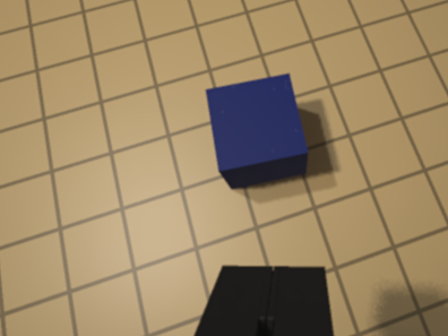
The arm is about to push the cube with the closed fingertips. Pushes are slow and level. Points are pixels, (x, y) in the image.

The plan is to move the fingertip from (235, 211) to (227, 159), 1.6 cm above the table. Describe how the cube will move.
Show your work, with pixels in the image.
In the image, it goes mostly up.
The center of mass is at (259, 134). Projected to the push's height, it's at (260, 139).
The push's line passes left of the center of mass.
Pushing up, left of the center of mass, turns it clockwise.
Answer: It slides, and turns clockwise by about 25° (seen from above).
